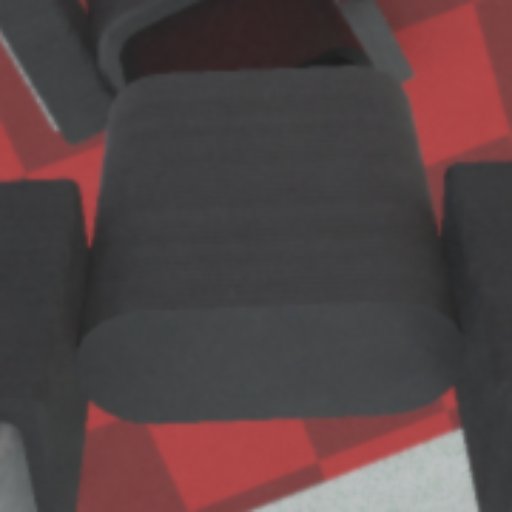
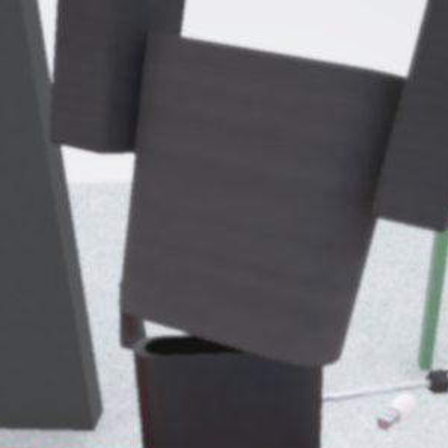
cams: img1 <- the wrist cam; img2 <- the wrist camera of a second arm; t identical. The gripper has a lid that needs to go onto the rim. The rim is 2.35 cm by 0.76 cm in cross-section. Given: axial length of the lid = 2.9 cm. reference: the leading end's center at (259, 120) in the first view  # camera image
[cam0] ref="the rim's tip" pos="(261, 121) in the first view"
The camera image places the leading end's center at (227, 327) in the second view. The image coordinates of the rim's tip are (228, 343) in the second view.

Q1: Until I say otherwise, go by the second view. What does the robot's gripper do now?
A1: Swing the lid's back end 12 degrees to the left, pivoting on its leading end. Roll it 21 degrees anticlockwise, as seen from its back end. Shift the lid 2.0 mm further from the camera. Then guide it straight on.
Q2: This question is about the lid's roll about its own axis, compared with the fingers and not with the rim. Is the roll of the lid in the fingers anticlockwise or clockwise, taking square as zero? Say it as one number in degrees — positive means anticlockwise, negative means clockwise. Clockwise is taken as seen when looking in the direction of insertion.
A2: 0
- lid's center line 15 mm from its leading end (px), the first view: (264, 231)
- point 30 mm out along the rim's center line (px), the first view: (349, 336)
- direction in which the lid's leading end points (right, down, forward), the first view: [-0.02, -0.53, 0.85]
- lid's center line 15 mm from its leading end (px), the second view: (251, 199)
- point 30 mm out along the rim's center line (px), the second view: (219, 71)
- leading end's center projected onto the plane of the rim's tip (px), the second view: (228, 349)
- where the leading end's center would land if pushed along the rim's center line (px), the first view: (253, 105)
